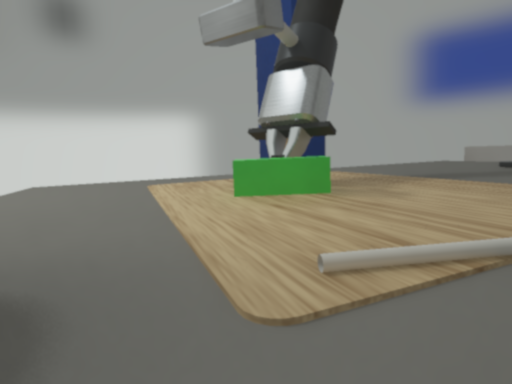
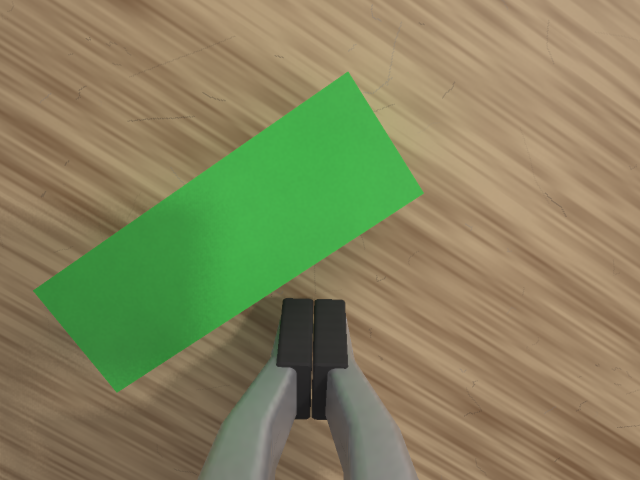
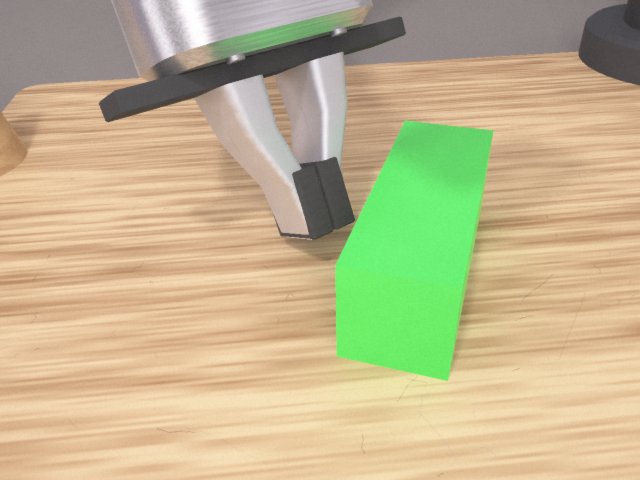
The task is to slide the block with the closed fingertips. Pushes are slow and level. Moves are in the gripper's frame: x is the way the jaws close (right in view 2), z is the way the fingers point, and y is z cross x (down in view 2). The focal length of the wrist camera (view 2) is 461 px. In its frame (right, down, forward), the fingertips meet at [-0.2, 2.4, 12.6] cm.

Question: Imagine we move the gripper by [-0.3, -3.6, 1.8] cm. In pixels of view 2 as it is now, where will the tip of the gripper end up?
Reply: [304, 179]

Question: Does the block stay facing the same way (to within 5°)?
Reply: No.

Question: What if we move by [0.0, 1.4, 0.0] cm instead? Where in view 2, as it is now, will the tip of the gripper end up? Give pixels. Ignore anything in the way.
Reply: [312, 358]
